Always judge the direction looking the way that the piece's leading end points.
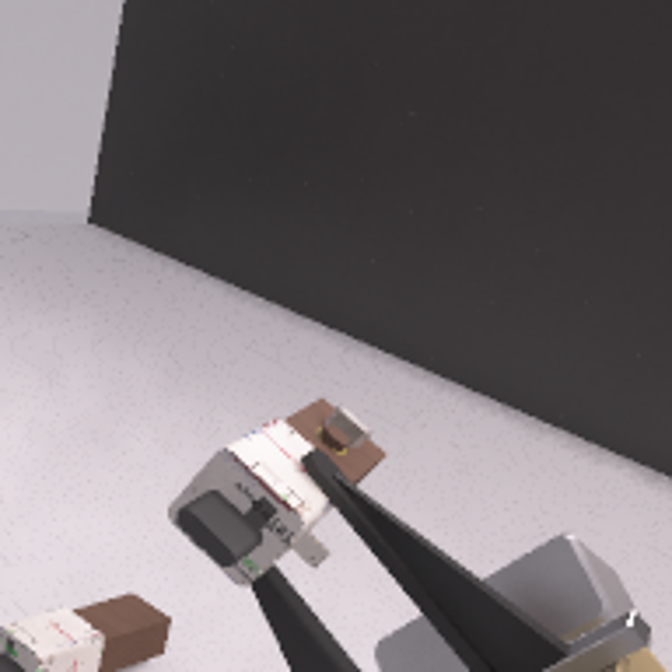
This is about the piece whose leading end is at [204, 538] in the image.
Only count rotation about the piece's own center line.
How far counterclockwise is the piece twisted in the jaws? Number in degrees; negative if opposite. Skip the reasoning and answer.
-9

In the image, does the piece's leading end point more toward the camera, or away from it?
toward
